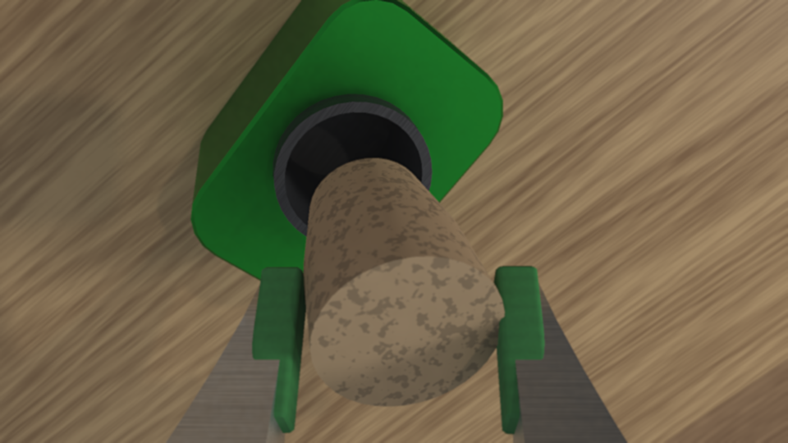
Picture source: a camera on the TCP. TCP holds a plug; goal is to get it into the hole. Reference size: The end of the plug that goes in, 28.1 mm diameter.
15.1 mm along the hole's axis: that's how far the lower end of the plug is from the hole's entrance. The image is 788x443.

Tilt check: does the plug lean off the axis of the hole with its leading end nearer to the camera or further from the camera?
Nearer
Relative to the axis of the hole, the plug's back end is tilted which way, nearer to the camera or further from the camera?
Further
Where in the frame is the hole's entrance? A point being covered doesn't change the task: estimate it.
(354, 178)
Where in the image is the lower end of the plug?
(367, 209)
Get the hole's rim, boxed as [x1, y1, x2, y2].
[284, 112, 422, 239]
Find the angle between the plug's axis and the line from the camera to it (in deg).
34.2
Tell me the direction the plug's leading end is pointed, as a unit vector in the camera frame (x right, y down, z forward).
[-0.21, -0.55, 0.81]
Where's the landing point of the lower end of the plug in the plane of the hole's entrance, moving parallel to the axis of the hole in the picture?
(356, 178)
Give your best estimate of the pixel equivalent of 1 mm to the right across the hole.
4.8
